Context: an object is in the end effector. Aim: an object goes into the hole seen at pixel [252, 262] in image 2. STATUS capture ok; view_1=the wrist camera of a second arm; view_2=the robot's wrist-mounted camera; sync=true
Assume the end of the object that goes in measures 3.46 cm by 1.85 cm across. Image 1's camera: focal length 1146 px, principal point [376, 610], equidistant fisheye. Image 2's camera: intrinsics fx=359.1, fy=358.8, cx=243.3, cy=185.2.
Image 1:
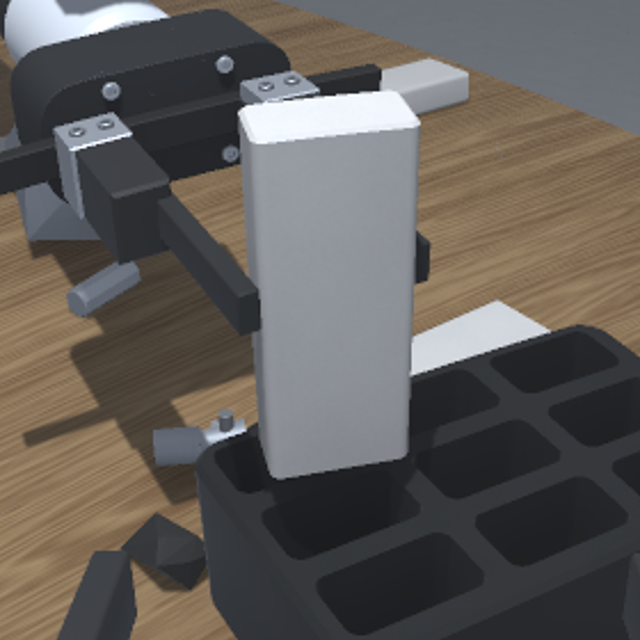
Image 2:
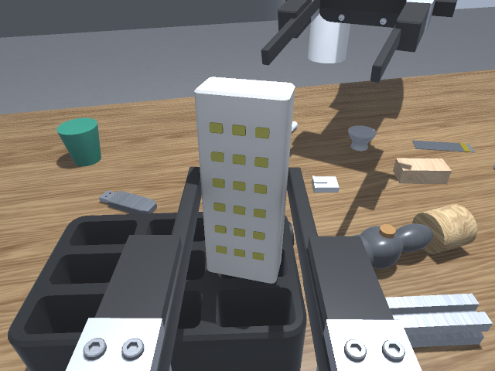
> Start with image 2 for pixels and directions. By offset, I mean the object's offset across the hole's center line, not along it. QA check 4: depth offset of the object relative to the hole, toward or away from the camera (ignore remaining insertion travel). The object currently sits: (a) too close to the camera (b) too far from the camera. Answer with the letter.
a
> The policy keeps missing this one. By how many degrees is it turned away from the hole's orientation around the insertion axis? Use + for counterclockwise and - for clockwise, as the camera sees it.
-15.7°
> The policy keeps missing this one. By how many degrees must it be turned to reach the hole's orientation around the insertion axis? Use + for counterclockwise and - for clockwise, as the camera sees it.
15.7°
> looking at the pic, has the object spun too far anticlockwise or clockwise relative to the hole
clockwise
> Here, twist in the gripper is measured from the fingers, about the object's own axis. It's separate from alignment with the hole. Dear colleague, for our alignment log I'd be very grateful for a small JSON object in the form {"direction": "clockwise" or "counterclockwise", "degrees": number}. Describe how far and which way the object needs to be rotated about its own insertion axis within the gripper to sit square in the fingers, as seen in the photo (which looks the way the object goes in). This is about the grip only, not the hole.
{"direction": "counterclockwise", "degrees": 14.0}
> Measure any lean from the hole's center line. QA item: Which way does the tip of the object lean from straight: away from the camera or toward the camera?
The tip leans 2.6° toward the camera.
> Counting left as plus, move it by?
-4 mm
